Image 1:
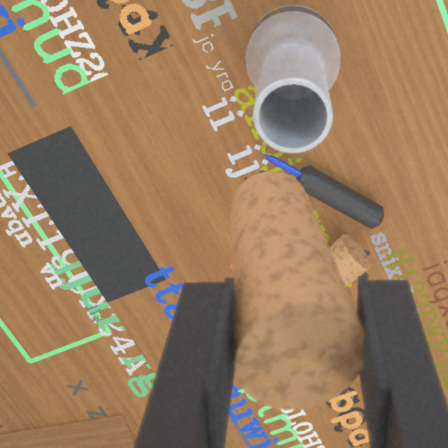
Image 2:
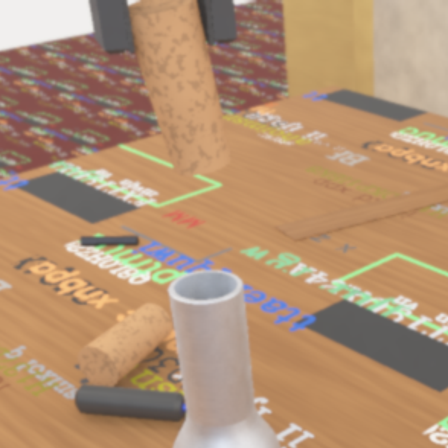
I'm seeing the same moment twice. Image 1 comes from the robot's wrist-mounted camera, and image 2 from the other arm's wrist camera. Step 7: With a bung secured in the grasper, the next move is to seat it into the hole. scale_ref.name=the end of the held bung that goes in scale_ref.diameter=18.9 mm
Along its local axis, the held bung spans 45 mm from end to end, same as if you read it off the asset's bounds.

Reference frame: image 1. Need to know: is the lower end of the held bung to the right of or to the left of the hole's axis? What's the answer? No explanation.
Left
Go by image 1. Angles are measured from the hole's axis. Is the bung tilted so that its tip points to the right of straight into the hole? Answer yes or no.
no
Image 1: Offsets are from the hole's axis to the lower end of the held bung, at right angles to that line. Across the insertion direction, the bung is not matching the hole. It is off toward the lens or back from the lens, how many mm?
Back from the lens, 8.8 mm.
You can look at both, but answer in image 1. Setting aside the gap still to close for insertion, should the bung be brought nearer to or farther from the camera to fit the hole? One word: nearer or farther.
nearer
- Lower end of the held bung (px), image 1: (269, 206)
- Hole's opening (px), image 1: (293, 117)
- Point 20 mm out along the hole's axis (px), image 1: (293, 144)
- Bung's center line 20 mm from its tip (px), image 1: (281, 258)
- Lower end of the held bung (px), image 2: (202, 163)
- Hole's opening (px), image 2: (205, 285)
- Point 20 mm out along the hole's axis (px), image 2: (198, 224)
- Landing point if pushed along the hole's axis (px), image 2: (215, 271)
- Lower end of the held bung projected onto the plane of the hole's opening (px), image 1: (274, 144)
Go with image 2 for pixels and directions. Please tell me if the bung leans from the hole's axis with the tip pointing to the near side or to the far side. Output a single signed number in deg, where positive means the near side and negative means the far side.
-1
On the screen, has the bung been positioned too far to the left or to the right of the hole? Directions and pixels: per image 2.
It has been positioned too far to the right.
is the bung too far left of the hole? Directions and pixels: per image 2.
no
